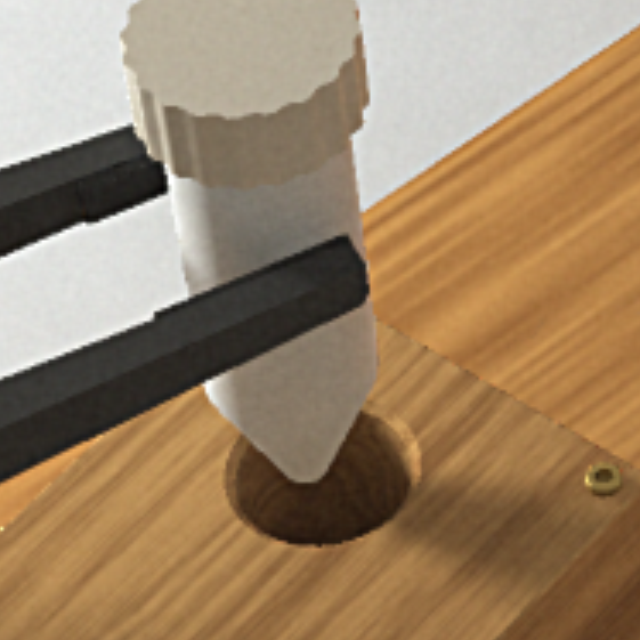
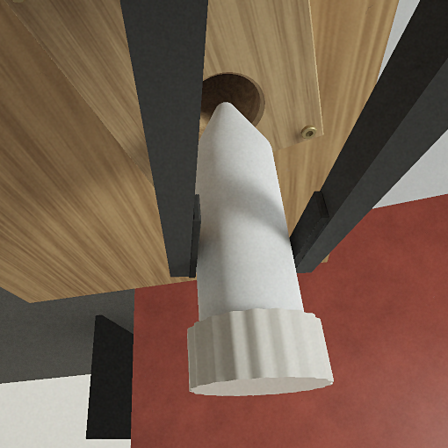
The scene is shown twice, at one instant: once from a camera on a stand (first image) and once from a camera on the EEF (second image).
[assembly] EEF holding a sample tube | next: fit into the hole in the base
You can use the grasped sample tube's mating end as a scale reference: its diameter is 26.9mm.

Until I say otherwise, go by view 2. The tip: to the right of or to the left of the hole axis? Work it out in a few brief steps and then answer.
Tip at [224, 110], hole at [222, 111]
Gap along the axis ≈ 2.3 mm
Pushed straight in, it lands at [223, 106]
Its miss has a component of 1.9 px right
Scale that way ≈ 2.76 px/mm
Offset = 1.9 / 2.76 = 0.7 mm
=> Right
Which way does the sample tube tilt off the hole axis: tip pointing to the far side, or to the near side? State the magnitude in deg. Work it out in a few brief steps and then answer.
If it were straight, the sample tube would be seen about 39° from end-on
It's seen about 40° from end-on
Its tail end leans 40 - 39 = 1° to the far side, so its tip points to the near side
=> 1° to the near side
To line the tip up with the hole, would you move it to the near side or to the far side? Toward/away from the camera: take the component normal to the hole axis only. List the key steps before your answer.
View 2: tip at [224, 110], hole at [222, 111]
View 1: tip at [306, 466], hole at [322, 469]
Let g be the gap along the axis, d the offset away from view 2's camera, and s the offset to the right in view 2
s ≈ 0.7 mm
In view 2 it looks -0.4 mm out along the axis: 0.64 g + 0.77 d = -0.4
In view 1 it looks -2.4 mm across the axis (right is positive): 0.87 d - 0.5 s = -2.4
Solving: g = 2.2 mm, d = -2.4 mm
=> Far side
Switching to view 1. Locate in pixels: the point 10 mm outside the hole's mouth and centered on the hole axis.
[315, 429]
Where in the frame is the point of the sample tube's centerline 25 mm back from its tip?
[290, 362]
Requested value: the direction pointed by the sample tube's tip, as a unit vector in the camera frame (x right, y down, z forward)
[0.04, 0.70, 0.72]
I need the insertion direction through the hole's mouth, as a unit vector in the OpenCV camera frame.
[0.06, 0.70, 0.72]
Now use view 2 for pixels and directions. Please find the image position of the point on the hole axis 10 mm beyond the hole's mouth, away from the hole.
[225, 130]
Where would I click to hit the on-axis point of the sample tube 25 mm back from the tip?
[231, 162]
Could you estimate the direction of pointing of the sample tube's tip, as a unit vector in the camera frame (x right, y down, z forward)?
[-0.03, -0.89, 0.45]
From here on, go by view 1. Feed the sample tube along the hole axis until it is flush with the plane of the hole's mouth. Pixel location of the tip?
[307, 475]
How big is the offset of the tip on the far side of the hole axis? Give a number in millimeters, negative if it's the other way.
-0.6
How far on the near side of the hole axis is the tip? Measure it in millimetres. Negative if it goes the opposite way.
0.6
